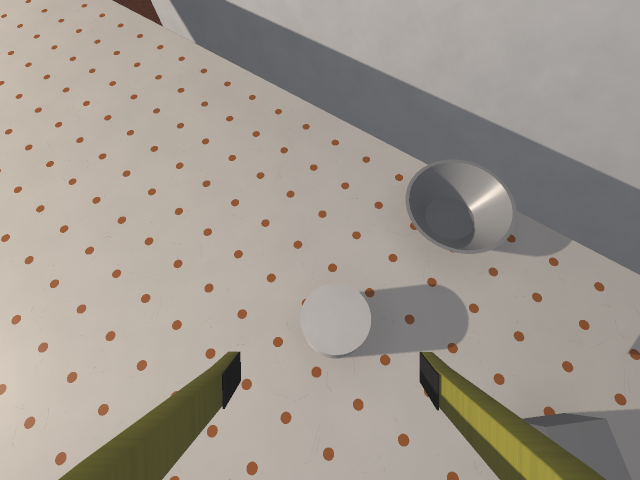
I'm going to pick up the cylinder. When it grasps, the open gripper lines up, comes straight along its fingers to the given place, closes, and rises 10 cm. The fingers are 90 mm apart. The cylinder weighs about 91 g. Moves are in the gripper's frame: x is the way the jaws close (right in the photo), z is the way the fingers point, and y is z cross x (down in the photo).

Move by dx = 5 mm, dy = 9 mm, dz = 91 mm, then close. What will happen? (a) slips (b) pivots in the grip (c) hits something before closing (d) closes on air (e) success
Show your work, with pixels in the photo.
Open fingertips: [278, 329] and [393, 329]
Their height above the table: 41 mm
Way in: clear.
The fingers overlap it by 3 mm from their tips.
They meet a corner or a slope.
That's too steep for friction to hold.
Answer: a

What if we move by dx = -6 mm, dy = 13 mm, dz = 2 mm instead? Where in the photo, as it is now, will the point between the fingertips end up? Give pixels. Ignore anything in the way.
[317, 391]

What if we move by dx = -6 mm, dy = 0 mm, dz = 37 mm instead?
[319, 341]

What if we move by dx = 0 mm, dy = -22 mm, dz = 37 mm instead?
[329, 307]

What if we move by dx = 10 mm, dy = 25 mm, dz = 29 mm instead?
[345, 387]
